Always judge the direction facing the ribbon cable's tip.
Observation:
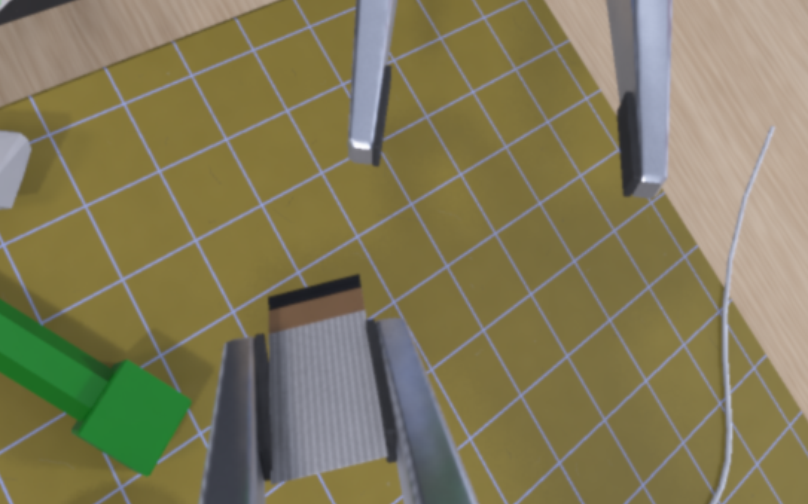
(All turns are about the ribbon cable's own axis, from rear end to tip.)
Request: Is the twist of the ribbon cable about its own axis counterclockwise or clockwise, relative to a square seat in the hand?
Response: clockwise
